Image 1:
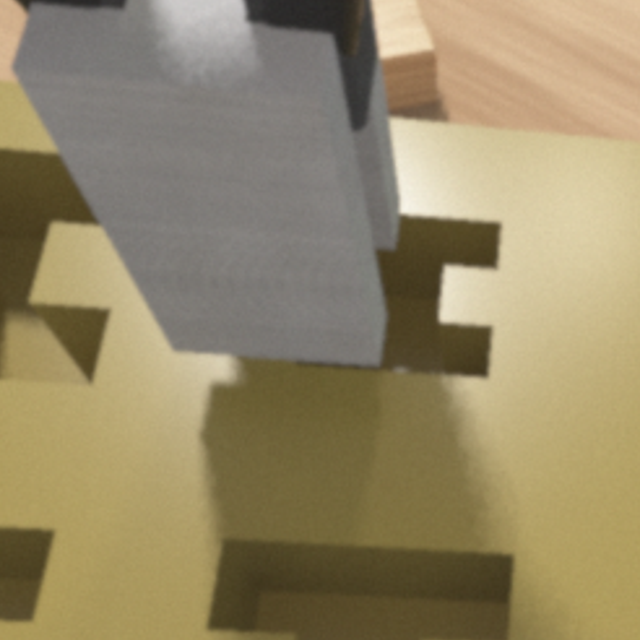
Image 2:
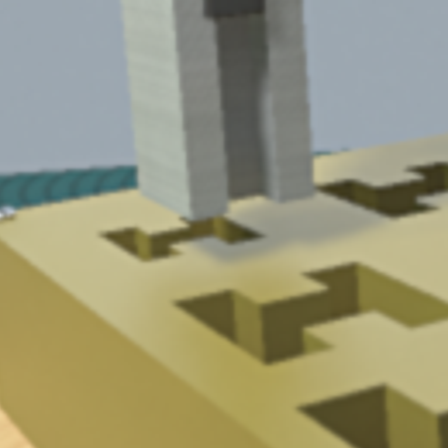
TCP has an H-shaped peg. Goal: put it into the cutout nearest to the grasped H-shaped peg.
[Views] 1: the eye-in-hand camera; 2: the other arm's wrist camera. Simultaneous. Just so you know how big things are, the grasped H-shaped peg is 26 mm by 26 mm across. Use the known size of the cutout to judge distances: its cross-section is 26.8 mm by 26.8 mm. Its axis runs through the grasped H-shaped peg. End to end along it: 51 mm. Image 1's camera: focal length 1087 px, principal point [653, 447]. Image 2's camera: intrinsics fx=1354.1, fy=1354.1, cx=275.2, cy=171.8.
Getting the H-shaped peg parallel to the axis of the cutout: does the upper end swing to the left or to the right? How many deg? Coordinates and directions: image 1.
Right, 0.1°

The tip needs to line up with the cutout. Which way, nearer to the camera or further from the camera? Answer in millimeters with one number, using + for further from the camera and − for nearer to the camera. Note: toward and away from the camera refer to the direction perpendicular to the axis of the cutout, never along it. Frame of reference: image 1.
0.5

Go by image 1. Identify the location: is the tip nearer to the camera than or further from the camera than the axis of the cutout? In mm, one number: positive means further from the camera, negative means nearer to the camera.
-0.5

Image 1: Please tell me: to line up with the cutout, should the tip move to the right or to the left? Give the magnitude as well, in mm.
Right, 14.2 mm

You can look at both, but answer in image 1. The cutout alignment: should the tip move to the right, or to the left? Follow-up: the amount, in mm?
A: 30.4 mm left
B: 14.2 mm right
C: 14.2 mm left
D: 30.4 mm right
B

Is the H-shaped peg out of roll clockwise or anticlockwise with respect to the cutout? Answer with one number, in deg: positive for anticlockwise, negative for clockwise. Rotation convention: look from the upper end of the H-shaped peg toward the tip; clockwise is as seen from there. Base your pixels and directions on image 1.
0.0
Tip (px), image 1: [292, 273]
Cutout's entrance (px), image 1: [403, 290]
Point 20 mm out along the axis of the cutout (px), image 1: [390, 208]
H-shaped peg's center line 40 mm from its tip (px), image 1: [222, 58]
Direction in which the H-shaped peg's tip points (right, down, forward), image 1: [-0.13, 0.40, 0.91]
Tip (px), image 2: [225, 195]
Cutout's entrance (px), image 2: [180, 235]
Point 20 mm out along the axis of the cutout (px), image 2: [172, 139]
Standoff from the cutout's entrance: 10.0 mm
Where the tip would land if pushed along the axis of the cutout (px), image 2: [229, 244]
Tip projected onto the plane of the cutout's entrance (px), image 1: [304, 312]

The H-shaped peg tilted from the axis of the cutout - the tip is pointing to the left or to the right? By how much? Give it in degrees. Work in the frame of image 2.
0.0°
